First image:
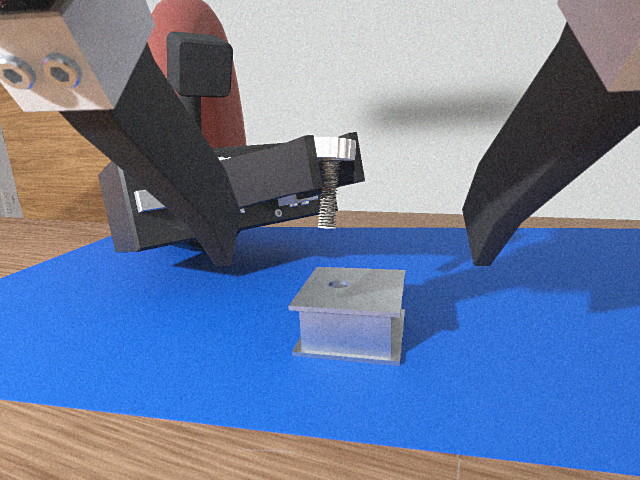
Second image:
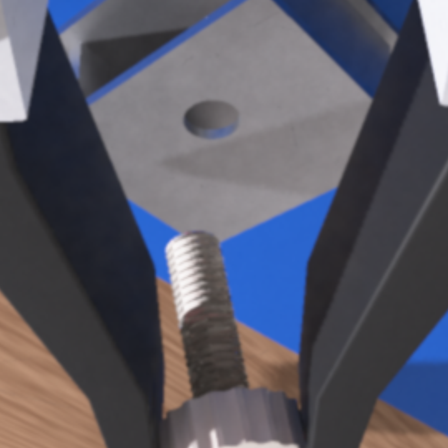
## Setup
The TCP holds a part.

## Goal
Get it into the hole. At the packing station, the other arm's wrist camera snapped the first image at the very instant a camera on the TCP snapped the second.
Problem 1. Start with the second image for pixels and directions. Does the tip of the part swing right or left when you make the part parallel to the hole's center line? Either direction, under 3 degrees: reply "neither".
right
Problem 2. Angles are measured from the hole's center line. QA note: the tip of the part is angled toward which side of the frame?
Left
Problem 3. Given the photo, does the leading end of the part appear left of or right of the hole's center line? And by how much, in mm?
2.7 mm left
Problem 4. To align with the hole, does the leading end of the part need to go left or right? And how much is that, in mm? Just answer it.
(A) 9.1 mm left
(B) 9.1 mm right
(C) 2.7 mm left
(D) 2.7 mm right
D
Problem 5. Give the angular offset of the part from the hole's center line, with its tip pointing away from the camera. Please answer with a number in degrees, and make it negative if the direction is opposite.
+3.1
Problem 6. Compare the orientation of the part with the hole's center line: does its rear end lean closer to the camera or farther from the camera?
closer
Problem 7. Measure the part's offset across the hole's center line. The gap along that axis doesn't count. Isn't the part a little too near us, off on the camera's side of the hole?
Yes
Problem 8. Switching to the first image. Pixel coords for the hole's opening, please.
(338, 284)
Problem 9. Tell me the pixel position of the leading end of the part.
(327, 227)
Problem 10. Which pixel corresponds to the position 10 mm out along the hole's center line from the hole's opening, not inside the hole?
(338, 262)
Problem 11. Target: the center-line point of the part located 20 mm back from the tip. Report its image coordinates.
(330, 179)
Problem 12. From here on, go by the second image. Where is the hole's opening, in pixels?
(212, 120)
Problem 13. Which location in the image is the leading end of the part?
(192, 246)
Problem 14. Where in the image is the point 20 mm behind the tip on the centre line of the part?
(216, 367)
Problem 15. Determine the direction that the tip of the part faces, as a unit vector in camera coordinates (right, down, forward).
[-0.14, -0.89, 0.43]
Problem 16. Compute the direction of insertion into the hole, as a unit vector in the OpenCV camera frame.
[0.03, -0.93, 0.37]
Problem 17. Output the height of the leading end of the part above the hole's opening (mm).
25.2
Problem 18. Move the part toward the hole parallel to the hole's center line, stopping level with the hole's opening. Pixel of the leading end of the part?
(194, 106)
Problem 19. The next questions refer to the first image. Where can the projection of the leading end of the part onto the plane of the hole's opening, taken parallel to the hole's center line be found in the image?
(329, 283)
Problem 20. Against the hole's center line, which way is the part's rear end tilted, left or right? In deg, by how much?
6.0 degrees right
